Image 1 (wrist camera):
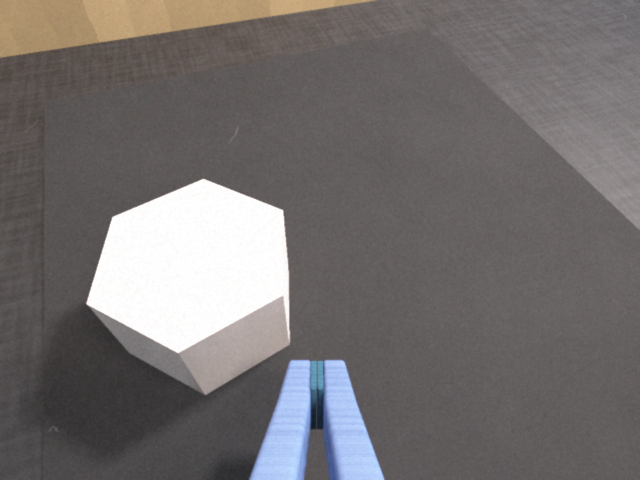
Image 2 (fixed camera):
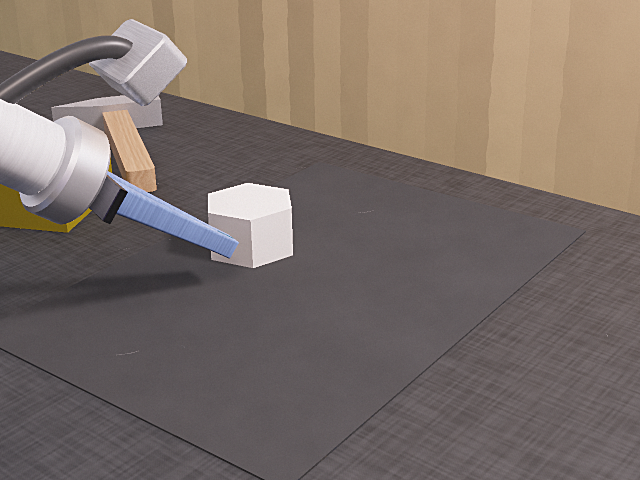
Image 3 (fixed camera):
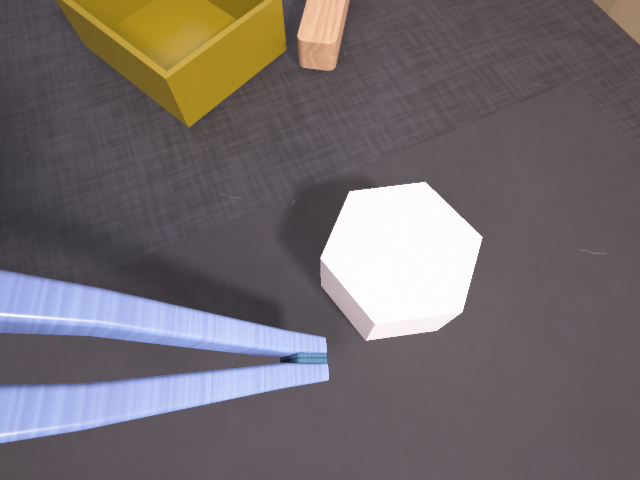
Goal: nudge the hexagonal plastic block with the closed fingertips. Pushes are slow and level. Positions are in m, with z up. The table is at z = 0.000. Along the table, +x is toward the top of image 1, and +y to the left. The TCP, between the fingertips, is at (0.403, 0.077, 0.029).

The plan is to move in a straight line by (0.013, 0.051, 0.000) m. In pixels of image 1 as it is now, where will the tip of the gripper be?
(160, 338)

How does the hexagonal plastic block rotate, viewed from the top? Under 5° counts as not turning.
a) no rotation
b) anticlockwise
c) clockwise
c
